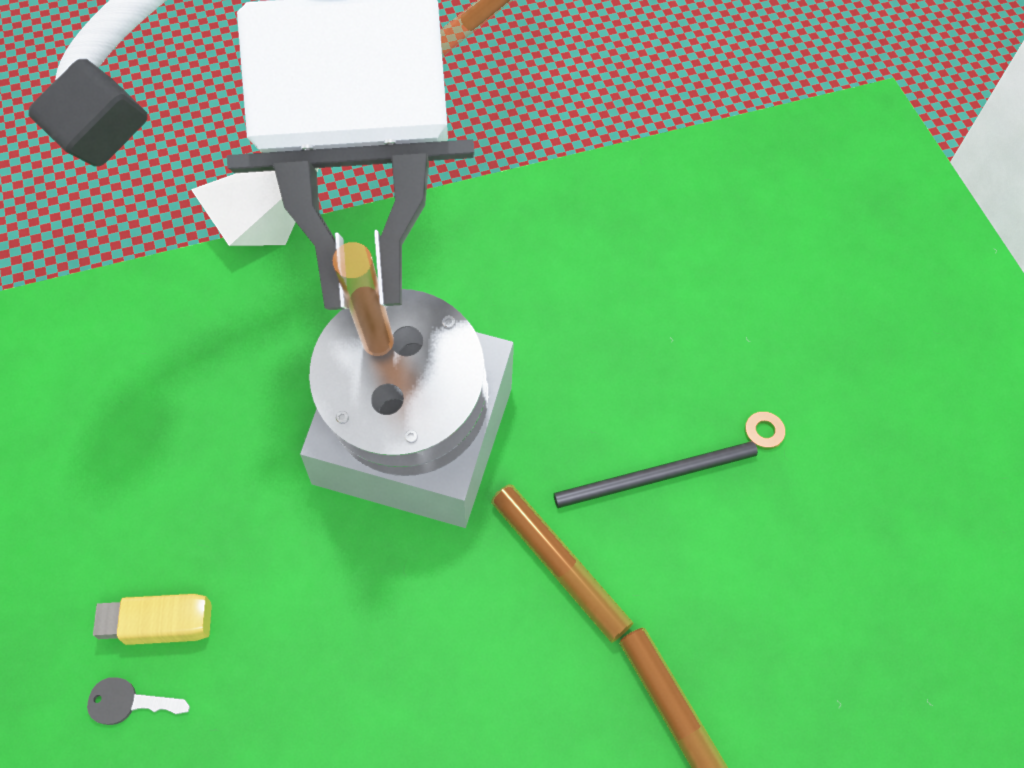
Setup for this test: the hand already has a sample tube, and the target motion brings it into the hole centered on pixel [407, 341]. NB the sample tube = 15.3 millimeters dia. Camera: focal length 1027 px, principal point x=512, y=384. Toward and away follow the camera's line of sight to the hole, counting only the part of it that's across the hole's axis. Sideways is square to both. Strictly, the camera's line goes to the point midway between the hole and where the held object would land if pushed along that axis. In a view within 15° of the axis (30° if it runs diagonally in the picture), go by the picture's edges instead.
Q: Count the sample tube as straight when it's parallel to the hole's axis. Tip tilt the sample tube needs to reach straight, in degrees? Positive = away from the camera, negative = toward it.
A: -2°
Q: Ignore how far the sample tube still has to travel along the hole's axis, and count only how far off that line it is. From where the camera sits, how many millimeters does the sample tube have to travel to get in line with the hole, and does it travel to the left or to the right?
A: 13.1 mm, to the right
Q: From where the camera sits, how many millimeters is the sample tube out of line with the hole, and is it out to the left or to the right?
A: 13.1 mm, to the left
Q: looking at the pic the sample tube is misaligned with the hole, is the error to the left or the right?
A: to the left
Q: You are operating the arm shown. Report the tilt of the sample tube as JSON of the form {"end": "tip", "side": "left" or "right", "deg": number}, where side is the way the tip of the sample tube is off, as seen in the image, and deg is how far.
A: {"end": "tip", "side": "left", "deg": 2}
